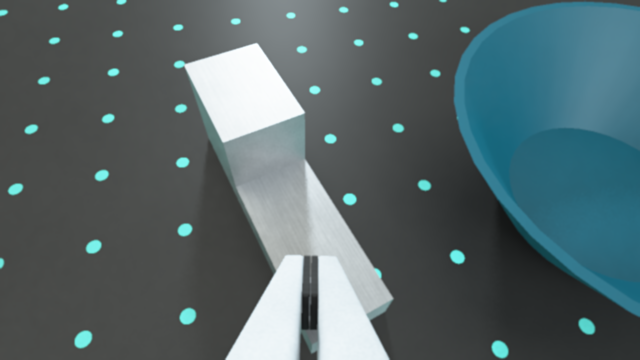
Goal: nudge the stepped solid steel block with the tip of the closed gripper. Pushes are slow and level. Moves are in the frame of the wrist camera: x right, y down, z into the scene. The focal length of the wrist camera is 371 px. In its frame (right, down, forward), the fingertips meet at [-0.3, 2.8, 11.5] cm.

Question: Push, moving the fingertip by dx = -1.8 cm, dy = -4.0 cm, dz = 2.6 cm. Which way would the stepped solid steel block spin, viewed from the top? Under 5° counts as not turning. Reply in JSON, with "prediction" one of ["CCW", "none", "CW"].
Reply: {"prediction": "none"}
